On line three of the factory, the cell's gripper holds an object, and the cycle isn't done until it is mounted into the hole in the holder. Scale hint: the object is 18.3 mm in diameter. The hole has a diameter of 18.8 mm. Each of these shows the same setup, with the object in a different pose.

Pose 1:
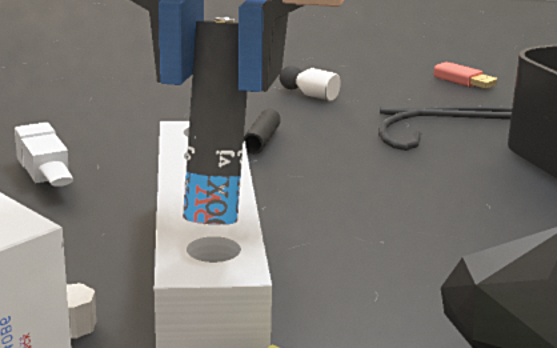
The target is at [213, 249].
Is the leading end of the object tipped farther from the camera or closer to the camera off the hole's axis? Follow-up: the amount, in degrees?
Closer, 16 degrees
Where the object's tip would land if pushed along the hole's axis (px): [210, 257]

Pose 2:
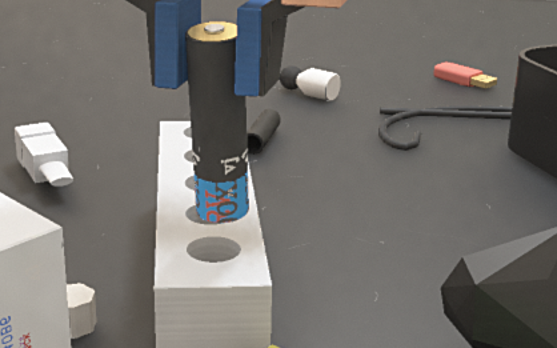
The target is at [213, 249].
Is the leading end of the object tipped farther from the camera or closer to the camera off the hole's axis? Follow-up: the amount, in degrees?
Farther, 6 degrees
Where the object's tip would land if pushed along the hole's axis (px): [222, 241]

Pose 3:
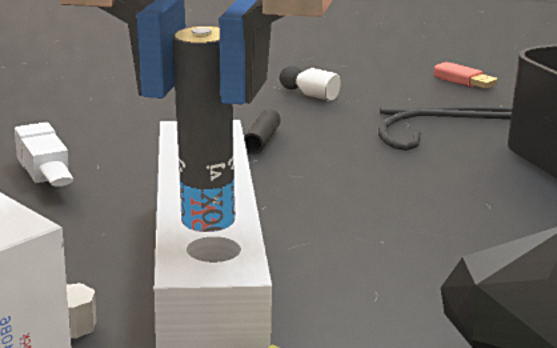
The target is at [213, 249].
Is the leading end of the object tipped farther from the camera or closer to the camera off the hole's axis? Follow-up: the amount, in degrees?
Farther, 2 degrees
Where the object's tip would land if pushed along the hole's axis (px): [208, 250]

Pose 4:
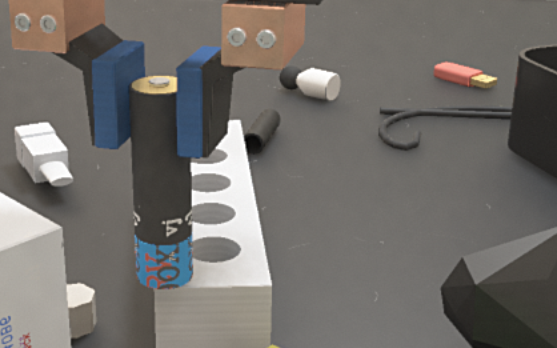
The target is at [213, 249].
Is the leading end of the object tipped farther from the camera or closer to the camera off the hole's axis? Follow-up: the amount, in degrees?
0 degrees
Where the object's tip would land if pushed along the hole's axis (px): [164, 278]

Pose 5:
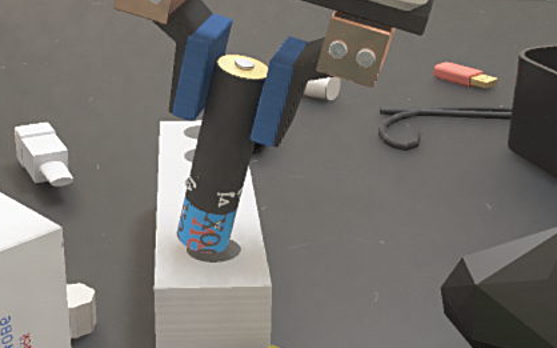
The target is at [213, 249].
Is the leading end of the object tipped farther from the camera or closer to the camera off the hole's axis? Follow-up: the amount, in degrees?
Farther, 6 degrees
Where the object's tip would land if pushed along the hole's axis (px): [202, 248]

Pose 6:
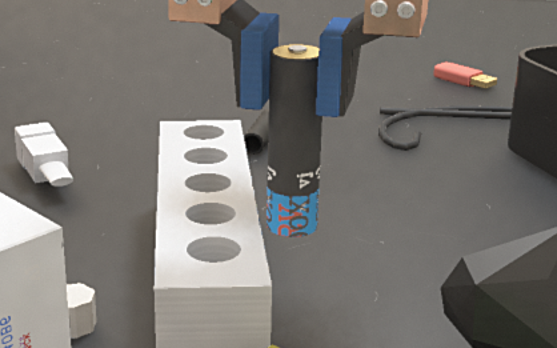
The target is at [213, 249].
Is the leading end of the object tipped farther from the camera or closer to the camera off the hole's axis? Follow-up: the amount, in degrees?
0 degrees
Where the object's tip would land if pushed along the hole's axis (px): [291, 226]
